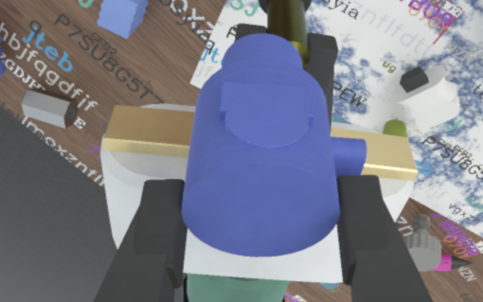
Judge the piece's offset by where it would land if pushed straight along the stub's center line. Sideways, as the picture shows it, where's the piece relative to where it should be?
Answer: Too far left
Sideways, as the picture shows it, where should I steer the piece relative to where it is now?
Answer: Further right
